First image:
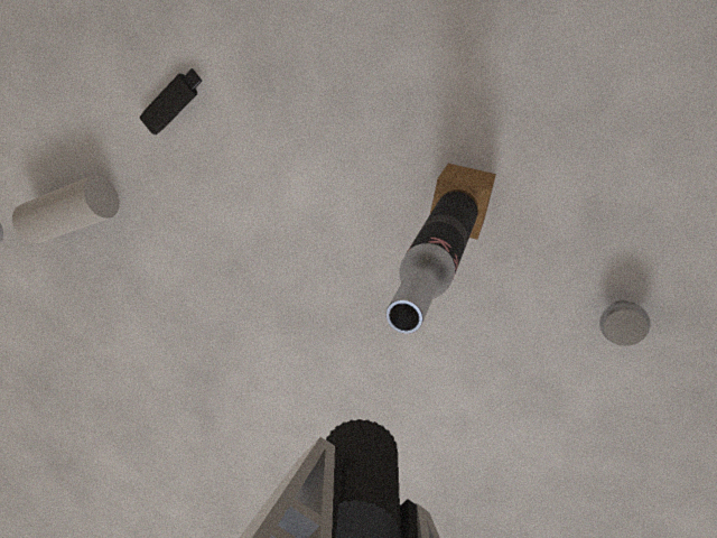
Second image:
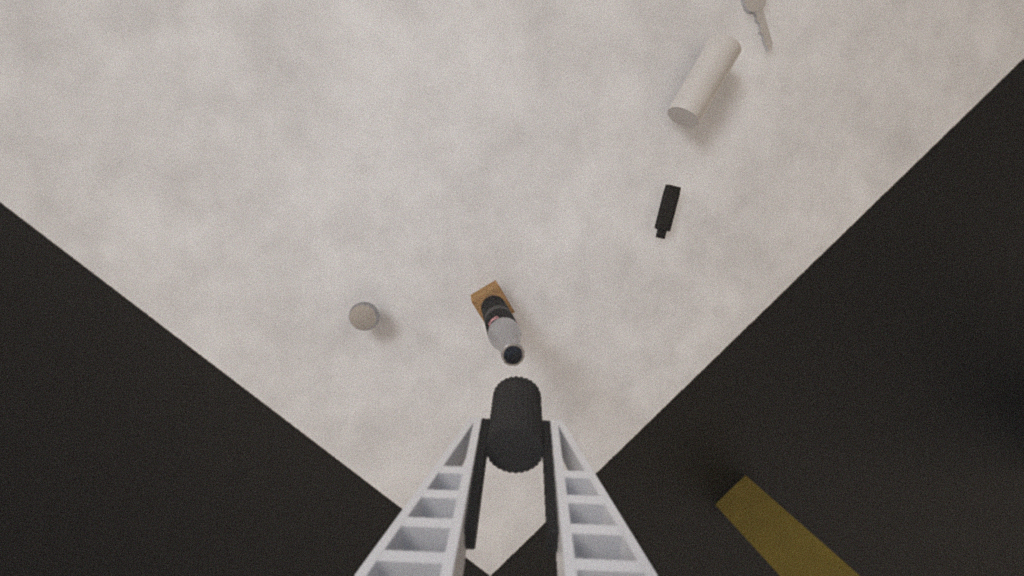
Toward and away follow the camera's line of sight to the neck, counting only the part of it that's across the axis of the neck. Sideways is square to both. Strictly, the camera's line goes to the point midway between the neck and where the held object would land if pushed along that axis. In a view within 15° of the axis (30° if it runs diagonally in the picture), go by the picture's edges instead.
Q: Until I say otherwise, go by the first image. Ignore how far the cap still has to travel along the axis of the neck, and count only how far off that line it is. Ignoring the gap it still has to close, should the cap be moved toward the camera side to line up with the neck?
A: Yes

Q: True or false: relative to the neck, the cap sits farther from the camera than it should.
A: True

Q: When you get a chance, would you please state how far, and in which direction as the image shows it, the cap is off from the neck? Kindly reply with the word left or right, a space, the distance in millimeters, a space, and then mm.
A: right 4.3 mm

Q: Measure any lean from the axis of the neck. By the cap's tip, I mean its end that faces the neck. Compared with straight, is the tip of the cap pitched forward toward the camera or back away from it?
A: The tip is pitched back away from the camera.

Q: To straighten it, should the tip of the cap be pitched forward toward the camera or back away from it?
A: The tip should be pitched forward toward the camera.

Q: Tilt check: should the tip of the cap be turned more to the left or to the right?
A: right

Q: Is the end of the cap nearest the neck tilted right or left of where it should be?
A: left
